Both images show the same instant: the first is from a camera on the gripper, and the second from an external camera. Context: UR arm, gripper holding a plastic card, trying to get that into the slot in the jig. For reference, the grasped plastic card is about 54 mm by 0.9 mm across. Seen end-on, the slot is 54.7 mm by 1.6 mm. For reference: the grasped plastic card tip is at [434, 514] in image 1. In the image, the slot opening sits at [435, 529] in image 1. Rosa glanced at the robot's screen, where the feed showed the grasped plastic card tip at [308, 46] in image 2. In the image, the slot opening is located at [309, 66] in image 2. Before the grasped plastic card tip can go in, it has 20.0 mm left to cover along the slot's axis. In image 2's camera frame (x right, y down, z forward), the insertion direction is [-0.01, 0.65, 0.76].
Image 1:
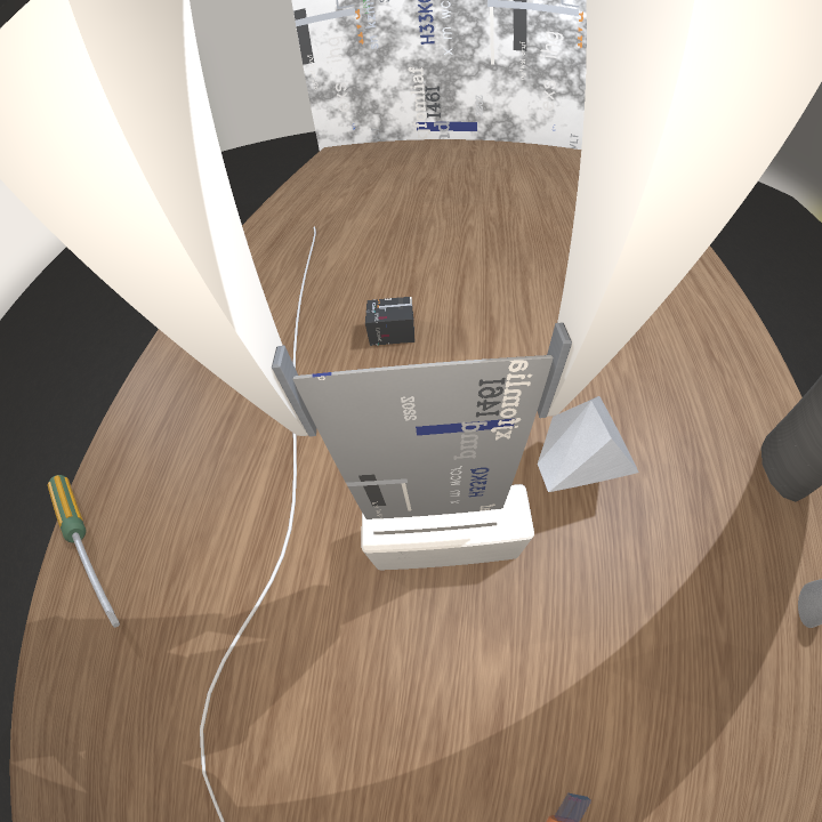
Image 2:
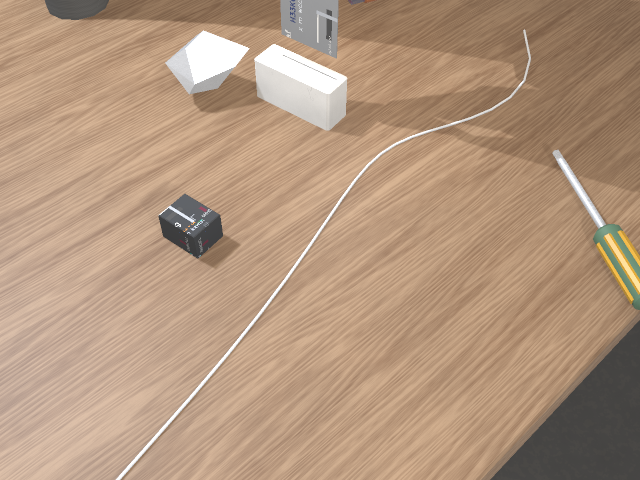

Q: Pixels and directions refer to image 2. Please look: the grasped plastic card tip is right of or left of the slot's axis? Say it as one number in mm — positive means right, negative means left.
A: -0.1
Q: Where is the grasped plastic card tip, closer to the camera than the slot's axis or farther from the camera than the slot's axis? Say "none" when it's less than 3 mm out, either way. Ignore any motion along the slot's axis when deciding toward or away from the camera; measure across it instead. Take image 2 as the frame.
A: none
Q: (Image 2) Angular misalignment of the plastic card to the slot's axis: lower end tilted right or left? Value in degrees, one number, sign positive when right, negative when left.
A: 0
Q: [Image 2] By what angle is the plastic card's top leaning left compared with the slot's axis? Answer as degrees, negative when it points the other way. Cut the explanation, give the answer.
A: 0
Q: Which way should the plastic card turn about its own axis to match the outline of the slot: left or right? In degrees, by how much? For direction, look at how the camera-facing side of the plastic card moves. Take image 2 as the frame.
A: 0 deg
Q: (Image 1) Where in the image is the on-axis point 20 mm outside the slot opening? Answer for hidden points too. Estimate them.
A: [434, 514]
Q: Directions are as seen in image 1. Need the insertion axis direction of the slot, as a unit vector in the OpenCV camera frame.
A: [0.07, 0.58, 0.81]
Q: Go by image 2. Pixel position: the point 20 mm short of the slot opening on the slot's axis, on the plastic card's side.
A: [309, 46]
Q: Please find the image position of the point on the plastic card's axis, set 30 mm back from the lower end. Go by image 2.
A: [308, 12]
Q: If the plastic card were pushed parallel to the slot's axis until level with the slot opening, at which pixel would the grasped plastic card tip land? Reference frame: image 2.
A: [308, 66]
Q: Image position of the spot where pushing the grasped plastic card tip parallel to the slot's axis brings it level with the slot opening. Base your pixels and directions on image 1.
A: [435, 529]
